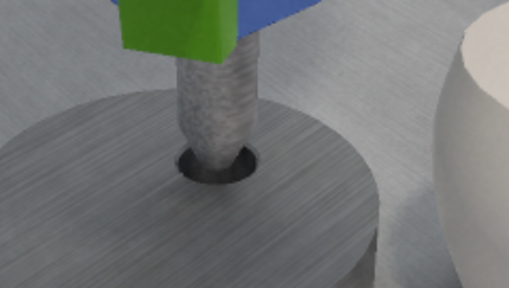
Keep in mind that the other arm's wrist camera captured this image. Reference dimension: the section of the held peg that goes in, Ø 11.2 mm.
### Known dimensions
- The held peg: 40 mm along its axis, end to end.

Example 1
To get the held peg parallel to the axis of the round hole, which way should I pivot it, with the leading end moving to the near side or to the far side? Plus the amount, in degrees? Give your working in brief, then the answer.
If it were straight, the held peg would be seen about 55° from end-on
It's seen about 60° from end-on
Its top leans 60 - 55 = 5° to the far side, so its leading end points to the near side
Answer: 5° to the far side
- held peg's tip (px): (216, 161)
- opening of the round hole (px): (217, 159)
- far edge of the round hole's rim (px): (217, 137)
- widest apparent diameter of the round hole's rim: 79 px
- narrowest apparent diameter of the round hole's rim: 45 px
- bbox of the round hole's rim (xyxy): [178, 137, 256, 182]
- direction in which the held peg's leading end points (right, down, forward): [-0.04, 0.88, 0.48]
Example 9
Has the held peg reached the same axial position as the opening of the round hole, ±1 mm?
yes
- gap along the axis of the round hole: 0.3 mm
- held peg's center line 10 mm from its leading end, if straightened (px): (215, 101)
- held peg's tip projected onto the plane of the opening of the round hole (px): (216, 163)
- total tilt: 5°
